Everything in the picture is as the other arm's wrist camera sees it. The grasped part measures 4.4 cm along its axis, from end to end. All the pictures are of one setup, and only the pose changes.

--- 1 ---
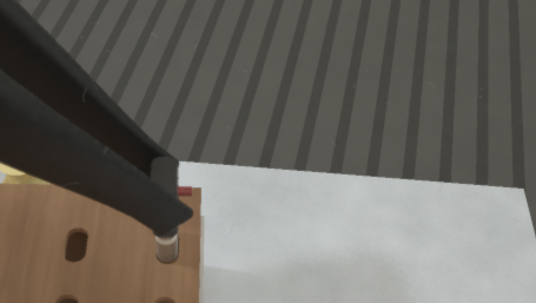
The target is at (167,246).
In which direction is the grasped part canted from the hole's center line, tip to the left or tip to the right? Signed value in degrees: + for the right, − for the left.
0.0
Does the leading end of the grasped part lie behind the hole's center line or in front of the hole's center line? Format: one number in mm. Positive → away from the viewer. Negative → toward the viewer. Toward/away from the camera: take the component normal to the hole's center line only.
+0.2
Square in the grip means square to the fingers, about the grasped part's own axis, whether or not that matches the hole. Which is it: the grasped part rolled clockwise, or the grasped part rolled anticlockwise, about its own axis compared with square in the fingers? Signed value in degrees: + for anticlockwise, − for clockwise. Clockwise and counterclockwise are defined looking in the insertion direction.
-14.6
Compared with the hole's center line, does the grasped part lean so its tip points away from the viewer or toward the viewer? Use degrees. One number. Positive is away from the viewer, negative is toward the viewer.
0.0
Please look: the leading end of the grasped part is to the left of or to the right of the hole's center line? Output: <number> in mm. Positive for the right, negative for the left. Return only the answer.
-0.1
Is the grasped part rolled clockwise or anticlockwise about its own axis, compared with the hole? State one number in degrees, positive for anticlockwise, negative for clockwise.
0.0
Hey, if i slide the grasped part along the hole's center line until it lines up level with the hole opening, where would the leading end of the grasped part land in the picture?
(167,246)
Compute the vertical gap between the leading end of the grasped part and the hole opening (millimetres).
0.2 mm

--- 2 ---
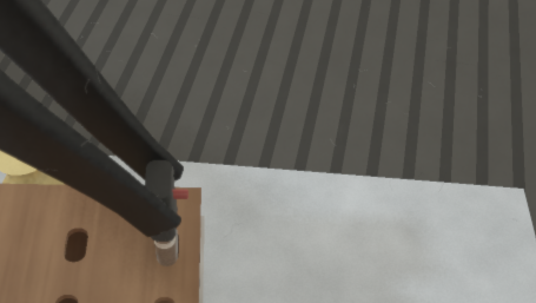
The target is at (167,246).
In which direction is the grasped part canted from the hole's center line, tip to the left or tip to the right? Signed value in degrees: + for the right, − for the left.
+2.6
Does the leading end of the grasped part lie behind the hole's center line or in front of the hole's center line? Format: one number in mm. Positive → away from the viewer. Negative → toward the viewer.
-2.0
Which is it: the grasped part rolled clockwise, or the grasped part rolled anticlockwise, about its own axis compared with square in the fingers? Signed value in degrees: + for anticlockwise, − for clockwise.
-0.5
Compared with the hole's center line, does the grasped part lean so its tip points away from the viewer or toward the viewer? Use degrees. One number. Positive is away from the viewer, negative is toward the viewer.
-1.0
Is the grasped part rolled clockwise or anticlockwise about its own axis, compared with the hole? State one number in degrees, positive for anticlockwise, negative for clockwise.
-0.5
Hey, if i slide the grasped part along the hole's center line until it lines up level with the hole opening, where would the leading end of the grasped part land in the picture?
(167,251)
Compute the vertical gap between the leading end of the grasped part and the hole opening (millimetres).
0.4 mm

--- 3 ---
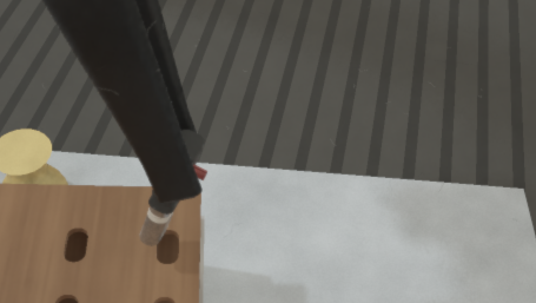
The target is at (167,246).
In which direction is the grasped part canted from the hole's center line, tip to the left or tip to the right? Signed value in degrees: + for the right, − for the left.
-17.9
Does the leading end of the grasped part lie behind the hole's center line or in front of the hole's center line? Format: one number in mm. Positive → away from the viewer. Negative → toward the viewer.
-2.0
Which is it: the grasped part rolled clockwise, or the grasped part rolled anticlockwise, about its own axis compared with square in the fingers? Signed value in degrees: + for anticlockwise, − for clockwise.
-20.9
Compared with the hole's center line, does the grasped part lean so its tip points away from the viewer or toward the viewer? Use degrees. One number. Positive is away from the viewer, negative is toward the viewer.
-7.6
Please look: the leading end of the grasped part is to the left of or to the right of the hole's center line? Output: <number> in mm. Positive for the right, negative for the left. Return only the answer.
-5.3
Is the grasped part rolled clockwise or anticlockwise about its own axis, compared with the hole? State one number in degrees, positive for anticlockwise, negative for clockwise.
-20.9
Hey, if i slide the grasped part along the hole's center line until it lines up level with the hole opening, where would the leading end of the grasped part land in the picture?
(154,252)
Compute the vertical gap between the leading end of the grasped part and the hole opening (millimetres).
13.5 mm

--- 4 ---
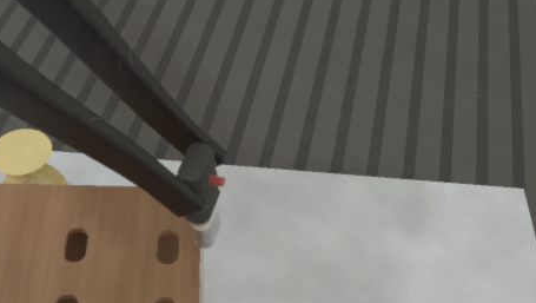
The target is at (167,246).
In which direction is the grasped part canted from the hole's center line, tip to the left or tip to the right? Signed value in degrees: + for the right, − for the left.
+6.9
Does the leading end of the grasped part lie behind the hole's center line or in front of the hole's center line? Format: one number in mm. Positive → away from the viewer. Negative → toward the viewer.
+4.6
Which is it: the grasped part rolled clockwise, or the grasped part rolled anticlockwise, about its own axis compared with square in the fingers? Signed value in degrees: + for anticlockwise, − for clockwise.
-0.1
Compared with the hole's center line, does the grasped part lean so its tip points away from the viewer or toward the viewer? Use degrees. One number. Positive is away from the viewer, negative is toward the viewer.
-0.3
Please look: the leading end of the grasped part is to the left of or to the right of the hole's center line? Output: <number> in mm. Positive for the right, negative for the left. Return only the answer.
+15.7
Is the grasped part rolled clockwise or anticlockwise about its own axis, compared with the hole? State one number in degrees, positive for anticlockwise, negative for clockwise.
-18.2
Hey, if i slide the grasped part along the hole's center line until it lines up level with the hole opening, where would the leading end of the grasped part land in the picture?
(208,236)
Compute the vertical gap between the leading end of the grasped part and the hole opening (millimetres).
2.2 mm

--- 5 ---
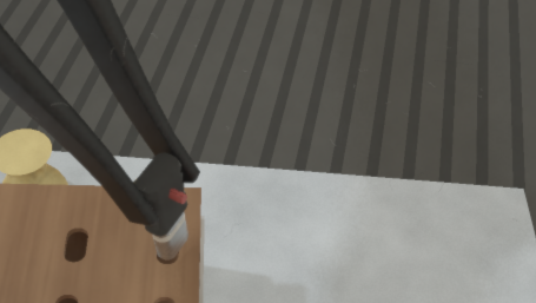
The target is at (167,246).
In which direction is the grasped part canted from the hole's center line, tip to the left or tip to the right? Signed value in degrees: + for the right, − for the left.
+5.5
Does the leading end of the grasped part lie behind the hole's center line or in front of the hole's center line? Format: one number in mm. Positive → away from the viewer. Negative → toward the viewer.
-4.8
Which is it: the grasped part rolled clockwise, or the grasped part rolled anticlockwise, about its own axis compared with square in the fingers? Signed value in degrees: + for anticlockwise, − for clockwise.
+5.2
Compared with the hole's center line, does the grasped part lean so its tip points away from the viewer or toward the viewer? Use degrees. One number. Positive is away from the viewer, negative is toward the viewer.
+0.7
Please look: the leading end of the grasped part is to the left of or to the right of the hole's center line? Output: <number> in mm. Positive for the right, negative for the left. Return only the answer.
+1.9
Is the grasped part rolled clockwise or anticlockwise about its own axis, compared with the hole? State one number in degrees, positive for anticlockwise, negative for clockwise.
-30.9
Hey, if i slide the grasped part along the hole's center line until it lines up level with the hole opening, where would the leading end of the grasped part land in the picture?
(173,256)
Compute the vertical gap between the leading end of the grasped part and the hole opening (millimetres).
8.9 mm

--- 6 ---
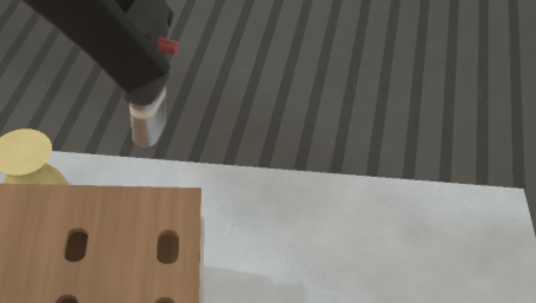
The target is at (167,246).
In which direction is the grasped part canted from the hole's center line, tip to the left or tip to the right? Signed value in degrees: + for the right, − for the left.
-0.6
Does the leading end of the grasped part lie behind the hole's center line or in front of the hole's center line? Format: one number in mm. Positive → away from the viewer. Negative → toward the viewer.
+2.4
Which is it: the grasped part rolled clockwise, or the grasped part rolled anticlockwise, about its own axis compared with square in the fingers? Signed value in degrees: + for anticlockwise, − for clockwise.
-18.5
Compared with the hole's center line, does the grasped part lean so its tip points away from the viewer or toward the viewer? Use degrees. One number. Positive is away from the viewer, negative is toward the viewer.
-1.4
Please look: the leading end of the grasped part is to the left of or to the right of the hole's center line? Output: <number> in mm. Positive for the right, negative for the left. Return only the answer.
-3.7
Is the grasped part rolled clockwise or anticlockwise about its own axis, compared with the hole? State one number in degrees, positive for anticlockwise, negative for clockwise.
-18.5
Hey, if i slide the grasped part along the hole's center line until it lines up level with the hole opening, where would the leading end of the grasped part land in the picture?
(158,242)
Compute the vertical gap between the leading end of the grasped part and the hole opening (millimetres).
63.7 mm

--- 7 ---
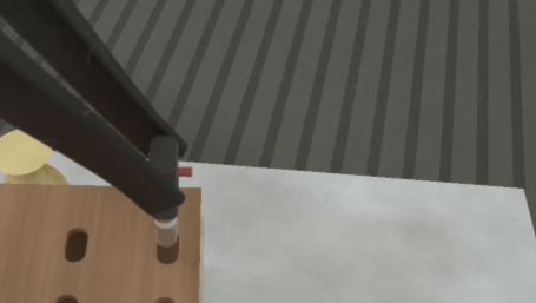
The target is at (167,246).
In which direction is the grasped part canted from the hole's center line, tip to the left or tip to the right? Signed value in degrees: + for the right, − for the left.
0.0
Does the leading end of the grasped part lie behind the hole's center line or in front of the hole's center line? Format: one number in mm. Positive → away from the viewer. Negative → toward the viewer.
0.0
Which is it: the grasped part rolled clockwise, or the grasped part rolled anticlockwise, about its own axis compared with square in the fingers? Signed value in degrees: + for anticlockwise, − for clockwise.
0.0
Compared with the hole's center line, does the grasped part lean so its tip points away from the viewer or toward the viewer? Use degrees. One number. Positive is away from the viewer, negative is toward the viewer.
0.0
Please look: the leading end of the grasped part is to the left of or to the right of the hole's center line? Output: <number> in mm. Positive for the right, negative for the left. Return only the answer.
0.0
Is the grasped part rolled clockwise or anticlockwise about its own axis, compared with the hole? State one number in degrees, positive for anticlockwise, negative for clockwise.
0.0
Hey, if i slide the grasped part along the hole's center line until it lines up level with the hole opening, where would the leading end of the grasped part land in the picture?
(167,246)
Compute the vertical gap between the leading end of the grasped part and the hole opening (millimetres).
11.0 mm

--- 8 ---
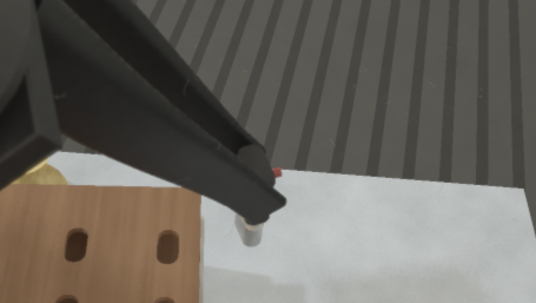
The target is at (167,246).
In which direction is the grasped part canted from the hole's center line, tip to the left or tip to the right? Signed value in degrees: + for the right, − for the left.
0.0
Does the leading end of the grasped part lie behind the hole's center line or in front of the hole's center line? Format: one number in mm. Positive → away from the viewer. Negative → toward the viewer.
+6.1
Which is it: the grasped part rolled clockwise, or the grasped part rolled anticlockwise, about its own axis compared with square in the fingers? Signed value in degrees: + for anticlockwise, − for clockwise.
+3.2
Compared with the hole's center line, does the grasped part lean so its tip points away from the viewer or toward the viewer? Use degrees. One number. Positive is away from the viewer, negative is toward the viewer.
+3.1
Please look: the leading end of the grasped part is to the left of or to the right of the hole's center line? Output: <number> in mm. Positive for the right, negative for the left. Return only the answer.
+30.8
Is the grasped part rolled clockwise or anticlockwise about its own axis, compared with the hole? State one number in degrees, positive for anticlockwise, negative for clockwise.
+19.6
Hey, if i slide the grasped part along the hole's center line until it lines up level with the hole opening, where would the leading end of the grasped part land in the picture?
(247,236)
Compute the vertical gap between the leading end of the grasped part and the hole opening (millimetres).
3.4 mm
